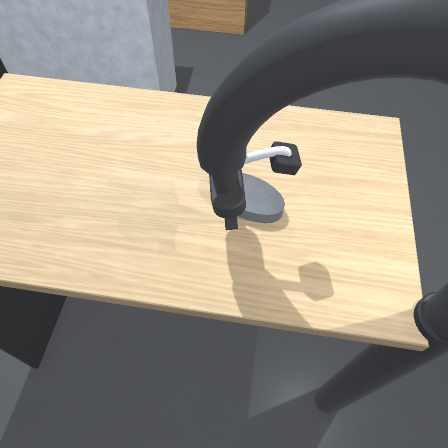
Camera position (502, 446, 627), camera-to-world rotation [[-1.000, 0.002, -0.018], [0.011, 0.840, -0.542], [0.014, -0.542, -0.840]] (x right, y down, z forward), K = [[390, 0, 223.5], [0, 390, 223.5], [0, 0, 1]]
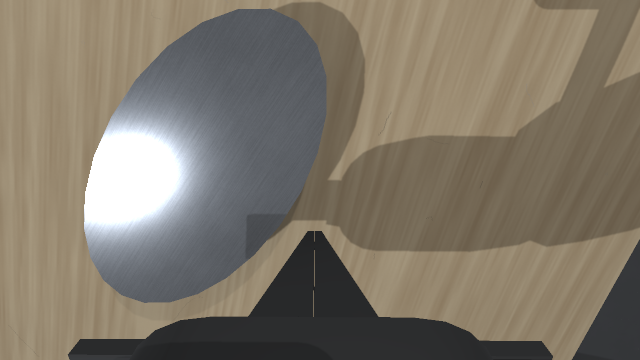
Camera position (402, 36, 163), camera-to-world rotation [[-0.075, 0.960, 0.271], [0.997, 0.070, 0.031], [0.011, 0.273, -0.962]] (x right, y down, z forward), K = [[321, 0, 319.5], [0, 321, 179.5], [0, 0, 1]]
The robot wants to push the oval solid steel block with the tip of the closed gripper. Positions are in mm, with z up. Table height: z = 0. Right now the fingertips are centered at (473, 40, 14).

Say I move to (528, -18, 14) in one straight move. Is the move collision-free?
Yes

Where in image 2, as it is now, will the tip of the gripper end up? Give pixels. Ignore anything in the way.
(201, 320)

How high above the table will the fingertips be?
14 mm

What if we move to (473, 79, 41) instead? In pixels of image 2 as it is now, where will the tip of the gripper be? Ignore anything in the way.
(404, 269)

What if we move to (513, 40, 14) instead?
(309, 302)

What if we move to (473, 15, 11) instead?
(266, 229)
